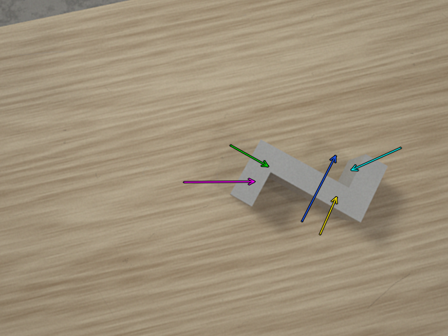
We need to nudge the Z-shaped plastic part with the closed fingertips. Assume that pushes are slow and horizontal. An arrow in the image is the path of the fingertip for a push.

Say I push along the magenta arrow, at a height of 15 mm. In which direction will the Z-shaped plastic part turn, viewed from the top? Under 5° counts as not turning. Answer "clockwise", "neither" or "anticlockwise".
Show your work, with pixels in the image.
The push goes from (184, 182) to (254, 181).
In the image, it goes mostly right.
The center of mass is at (304, 181).
The push's line passes through the center of mass.
Pushing right, through the center of mass, slides it with almost no turn.
Answer: neither
